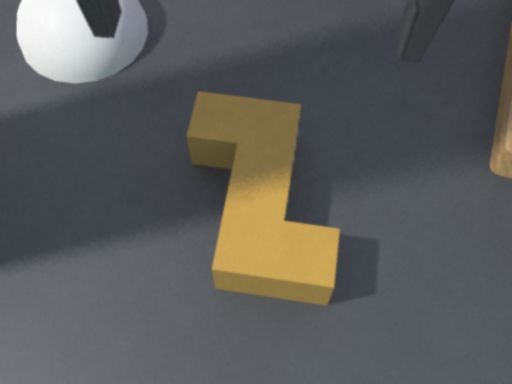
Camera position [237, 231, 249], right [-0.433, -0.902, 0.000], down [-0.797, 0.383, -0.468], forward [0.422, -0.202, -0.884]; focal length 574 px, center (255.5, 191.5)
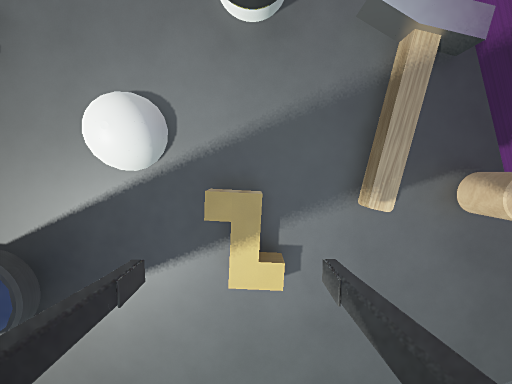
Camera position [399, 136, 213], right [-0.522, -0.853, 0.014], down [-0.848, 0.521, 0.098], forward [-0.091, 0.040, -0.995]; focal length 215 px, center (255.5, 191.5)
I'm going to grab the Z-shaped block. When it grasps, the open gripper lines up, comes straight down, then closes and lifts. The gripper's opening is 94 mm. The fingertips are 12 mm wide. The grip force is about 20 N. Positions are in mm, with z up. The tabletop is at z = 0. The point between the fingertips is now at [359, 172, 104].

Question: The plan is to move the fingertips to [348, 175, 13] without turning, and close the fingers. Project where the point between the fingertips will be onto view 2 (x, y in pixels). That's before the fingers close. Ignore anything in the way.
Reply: [245, 238]

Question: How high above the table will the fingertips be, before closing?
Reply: 13 mm

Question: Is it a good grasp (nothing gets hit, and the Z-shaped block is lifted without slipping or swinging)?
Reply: Yes
